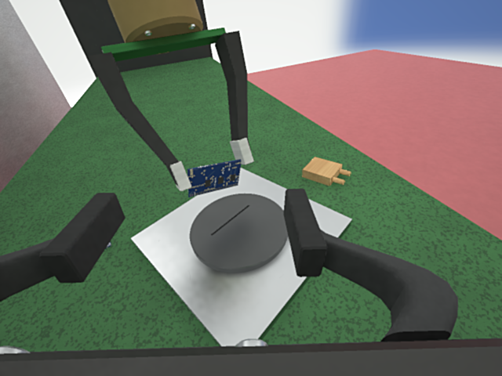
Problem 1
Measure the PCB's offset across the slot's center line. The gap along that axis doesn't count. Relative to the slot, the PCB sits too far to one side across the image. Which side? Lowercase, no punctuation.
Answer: left
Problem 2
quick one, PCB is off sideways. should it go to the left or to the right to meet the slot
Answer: to the right
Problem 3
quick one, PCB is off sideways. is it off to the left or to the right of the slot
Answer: to the left
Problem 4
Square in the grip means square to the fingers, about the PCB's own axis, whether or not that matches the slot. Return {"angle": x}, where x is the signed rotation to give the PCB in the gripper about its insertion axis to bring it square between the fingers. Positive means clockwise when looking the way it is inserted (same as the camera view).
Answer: {"angle": -3}
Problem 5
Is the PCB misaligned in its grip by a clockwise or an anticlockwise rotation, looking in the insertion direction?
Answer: Clockwise
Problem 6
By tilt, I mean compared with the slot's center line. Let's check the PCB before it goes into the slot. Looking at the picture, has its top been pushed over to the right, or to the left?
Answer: Right
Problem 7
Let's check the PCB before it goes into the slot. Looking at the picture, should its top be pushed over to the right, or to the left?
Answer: Left
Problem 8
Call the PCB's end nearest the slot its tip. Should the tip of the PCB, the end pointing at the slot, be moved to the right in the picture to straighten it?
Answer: Yes
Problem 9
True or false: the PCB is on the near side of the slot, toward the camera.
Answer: False
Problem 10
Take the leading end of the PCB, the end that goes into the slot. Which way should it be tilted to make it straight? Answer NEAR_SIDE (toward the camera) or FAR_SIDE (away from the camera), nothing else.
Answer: NEAR_SIDE
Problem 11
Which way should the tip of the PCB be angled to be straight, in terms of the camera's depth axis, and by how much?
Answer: Toward the camera, 6°
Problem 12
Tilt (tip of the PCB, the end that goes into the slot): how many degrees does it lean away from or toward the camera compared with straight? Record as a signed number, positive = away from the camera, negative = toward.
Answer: 6°
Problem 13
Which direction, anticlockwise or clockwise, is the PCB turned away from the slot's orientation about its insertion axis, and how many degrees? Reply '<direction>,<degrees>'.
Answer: clockwise,17
